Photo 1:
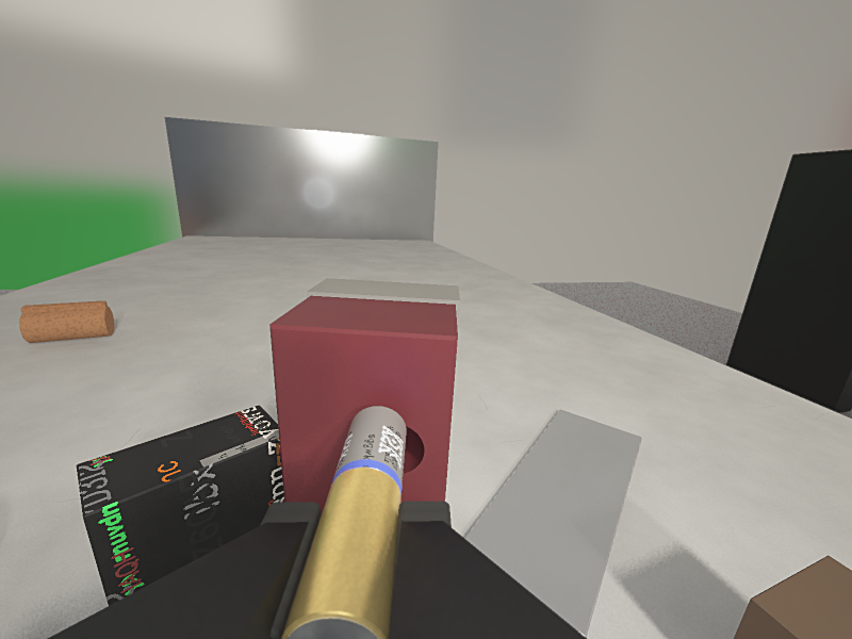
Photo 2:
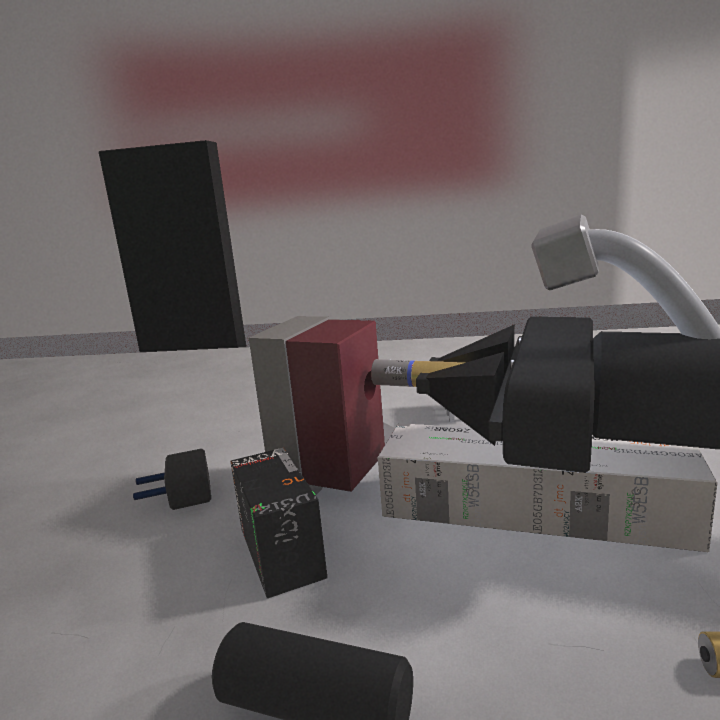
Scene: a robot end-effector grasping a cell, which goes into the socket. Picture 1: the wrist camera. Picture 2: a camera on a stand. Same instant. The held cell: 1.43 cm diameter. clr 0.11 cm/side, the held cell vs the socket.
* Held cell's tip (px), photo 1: [378, 429]
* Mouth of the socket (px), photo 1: [394, 449]
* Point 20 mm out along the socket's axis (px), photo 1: [382, 504]
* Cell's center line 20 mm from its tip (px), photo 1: [367, 486]
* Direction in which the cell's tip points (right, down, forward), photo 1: [0.00, -0.31, 0.95]
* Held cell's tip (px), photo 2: [375, 372]
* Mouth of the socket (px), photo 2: [370, 385]
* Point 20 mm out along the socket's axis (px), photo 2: [403, 388]
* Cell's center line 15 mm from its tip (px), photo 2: [401, 373]
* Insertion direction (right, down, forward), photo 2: [-0.90, -0.05, 0.42]
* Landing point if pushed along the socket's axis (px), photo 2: [366, 371]
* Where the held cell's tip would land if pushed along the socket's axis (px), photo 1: [382, 418]
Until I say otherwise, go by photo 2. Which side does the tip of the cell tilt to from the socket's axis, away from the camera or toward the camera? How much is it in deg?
Toward, 3 degrees
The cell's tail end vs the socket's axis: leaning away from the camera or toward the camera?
Away
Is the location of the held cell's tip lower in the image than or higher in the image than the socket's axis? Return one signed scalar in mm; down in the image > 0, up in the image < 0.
-7.8
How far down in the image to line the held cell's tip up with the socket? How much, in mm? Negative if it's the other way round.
7.8
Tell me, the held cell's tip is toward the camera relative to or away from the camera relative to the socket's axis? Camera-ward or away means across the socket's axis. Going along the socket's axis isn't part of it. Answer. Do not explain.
Toward
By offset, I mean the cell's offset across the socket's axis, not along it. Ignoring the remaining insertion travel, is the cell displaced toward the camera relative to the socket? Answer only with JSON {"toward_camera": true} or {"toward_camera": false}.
{"toward_camera": true}
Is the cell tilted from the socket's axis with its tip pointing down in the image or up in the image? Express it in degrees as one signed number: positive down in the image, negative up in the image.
1
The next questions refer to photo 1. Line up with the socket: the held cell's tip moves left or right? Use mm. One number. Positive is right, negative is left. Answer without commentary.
5.5
